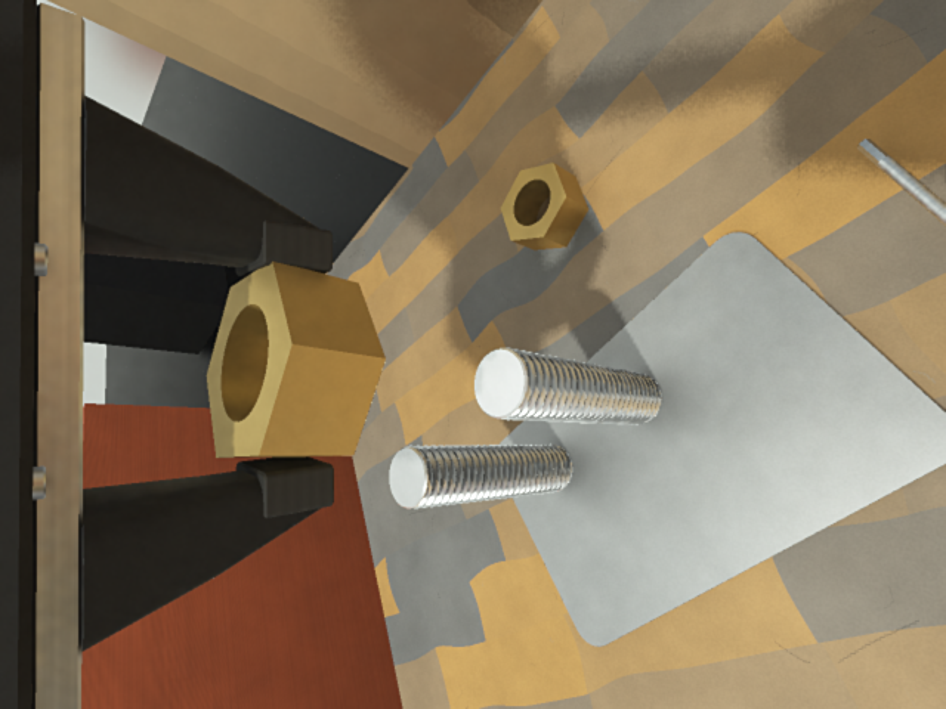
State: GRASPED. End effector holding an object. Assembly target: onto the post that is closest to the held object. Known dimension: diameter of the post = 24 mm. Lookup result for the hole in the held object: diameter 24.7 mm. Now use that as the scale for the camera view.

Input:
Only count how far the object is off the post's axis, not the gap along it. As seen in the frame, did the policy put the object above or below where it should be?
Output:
Below
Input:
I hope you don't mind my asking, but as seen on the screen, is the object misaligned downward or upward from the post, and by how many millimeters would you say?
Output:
Downward, 2.2 mm
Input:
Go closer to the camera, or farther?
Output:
Farther.
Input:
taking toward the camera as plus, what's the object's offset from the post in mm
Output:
+4.0 mm
